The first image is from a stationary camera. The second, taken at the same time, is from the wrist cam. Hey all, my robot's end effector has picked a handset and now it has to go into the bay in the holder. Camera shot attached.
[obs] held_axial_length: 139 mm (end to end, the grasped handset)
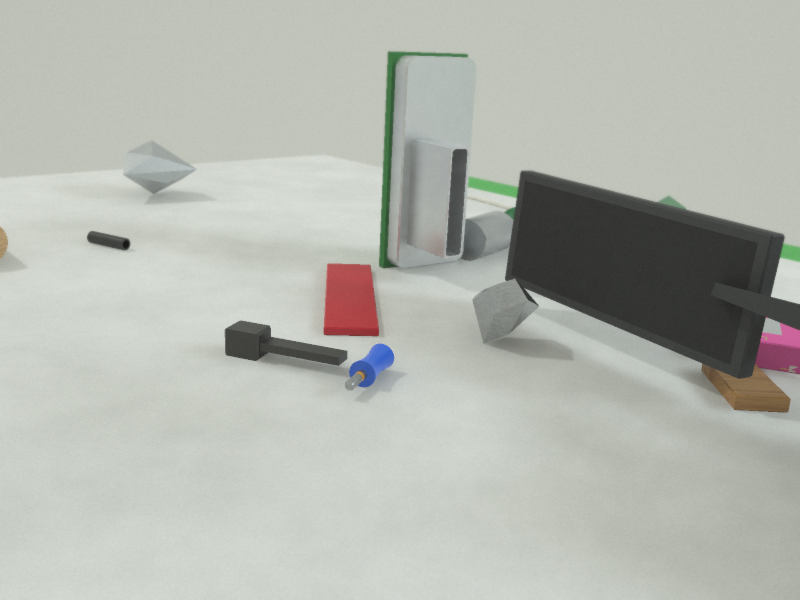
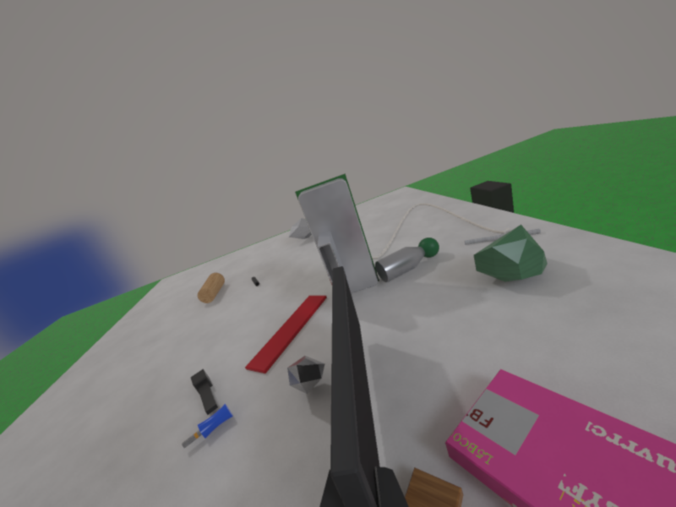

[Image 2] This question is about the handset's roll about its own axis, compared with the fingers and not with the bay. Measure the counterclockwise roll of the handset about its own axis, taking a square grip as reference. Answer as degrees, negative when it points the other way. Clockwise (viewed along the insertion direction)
15

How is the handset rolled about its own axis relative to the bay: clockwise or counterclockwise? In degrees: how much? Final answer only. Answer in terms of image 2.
4 deg clockwise

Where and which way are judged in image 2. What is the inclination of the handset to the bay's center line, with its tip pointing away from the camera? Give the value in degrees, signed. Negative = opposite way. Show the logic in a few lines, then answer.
Tip at (346, 298)
50 mm back along its center line: (350, 341)
If it were straight, that would be at (352, 340)
The difference has a component of 0.9 px away from the camera
At about 1.33 px/mm, that's 0.9 / 1.33 = 0.7 mm
Its tail end leans asin(0.7 / 50) = 1° that way, so its tip points towards the camera
Answer: -1

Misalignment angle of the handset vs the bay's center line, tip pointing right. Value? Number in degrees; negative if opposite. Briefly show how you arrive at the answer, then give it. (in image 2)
Tip at (346, 298)
50 mm back along its center line: (350, 341)
If it were straight, that would be at (352, 340)
The difference has a component of 2.1 px left
At about 1.64 px/mm, that's 2.1 / 1.64 = 1.3 mm
Its tail end leans asin(1.3 / 50) = 1° that way, so its tip points right
Answer: 1

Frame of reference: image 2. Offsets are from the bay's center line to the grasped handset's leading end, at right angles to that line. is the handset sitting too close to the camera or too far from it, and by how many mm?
too far from the camera, 2.4 mm

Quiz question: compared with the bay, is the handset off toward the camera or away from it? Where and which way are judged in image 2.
Away from it

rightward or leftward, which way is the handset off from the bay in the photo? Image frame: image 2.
rightward

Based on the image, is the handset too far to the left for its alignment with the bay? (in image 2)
No

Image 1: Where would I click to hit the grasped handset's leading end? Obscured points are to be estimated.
(517, 226)

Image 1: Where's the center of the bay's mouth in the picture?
(456, 203)

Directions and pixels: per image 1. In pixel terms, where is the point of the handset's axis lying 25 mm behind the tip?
(552, 237)

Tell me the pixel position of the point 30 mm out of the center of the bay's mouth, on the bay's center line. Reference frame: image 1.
(493, 214)

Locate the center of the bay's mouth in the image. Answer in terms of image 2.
(334, 273)

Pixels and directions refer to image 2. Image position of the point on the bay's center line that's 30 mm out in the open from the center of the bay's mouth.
(335, 289)

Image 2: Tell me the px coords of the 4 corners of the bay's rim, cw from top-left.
(318, 247), (329, 244), (349, 297), (339, 301)

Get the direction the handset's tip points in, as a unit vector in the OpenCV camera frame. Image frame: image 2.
[0.00, -0.39, 0.92]

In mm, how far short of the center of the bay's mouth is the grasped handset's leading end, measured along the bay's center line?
40.9 mm

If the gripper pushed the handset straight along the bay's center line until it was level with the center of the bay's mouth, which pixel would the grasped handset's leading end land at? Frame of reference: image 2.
(343, 275)

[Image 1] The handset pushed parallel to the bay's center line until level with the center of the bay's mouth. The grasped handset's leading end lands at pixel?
(466, 210)

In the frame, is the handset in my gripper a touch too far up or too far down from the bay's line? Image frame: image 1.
down

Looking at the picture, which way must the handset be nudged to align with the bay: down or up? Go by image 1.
Up
